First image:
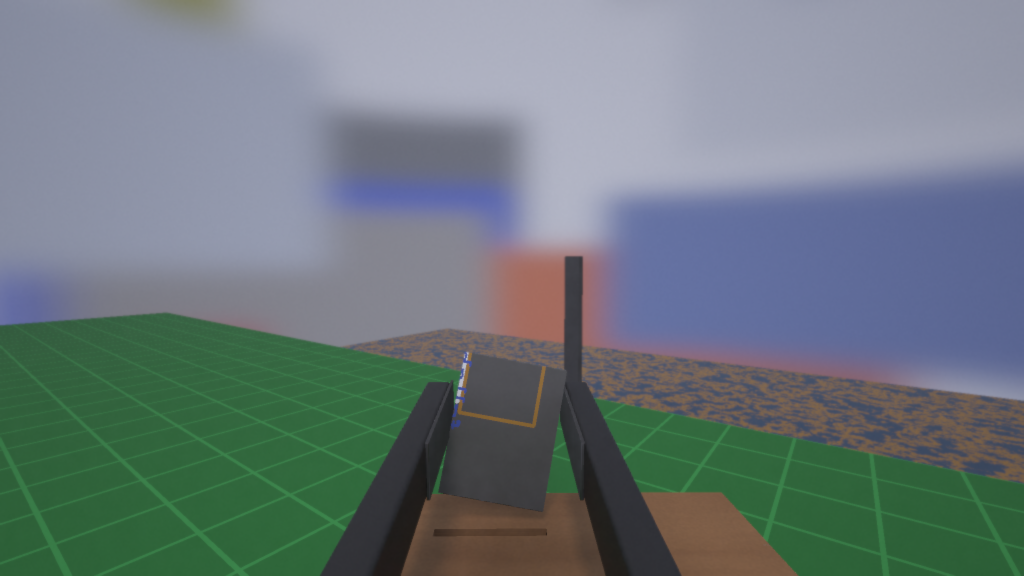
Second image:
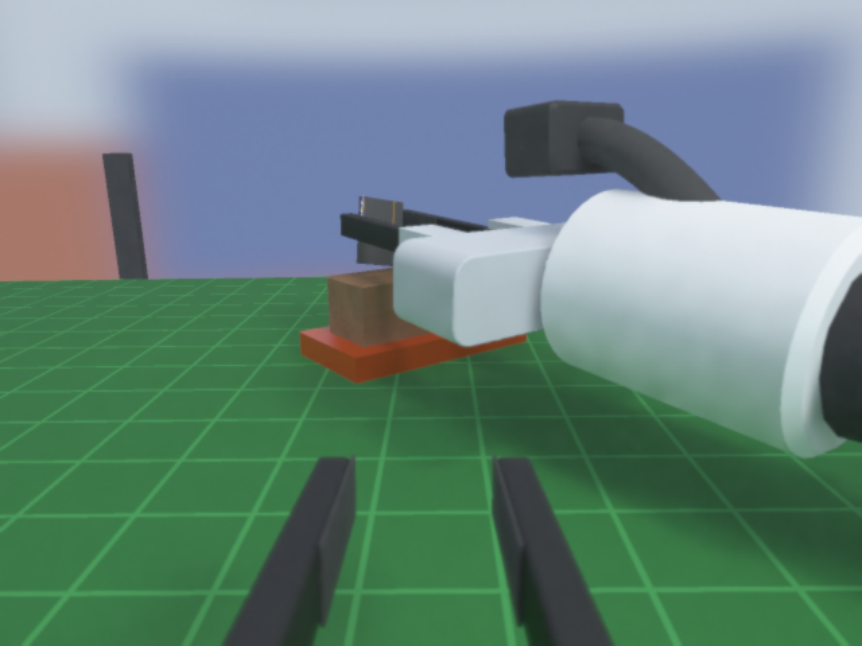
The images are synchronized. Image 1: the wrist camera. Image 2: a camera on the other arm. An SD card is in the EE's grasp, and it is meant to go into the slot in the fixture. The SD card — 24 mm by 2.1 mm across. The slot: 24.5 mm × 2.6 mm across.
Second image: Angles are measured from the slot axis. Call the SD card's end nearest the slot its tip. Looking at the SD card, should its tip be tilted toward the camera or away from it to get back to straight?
away
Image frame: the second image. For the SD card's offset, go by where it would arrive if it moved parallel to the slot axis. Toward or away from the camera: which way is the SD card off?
Away from the camera
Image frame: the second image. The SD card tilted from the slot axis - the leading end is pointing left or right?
left
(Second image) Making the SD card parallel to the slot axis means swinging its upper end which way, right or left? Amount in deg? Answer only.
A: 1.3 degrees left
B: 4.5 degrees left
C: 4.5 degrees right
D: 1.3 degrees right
B
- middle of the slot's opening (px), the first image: x=490, y=532
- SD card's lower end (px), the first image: x=490, y=500
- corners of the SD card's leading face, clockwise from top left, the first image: x=439, y=489, x=542, y=508, x=543, y=512, x=437, y=493
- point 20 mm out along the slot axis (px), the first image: x=489, y=442
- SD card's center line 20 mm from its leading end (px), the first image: x=506, y=412
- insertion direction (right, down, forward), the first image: [0.00, 1.00, 0.06]
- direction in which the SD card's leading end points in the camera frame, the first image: [-0.18, 0.98, -0.08]
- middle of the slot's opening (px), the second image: x=384, y=275
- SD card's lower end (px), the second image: x=378, y=265
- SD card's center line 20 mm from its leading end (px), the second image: x=380, y=224
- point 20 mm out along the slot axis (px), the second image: x=383, y=233
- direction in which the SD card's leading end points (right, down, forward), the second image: [-0.05, 1.00, 0.03]
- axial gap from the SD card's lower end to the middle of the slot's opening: 4.2 mm
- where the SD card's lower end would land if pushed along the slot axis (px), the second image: x=379, y=273
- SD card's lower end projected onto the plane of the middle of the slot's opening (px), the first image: x=490, y=519
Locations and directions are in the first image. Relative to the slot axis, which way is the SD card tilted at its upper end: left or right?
right
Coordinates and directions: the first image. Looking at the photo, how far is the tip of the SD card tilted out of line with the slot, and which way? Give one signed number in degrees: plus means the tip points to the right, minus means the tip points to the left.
-10.8°
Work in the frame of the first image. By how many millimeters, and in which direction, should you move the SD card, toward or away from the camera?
5.0 mm toward the camera
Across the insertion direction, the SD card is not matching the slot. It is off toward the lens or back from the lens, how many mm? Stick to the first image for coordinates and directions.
Back from the lens, 5.0 mm.
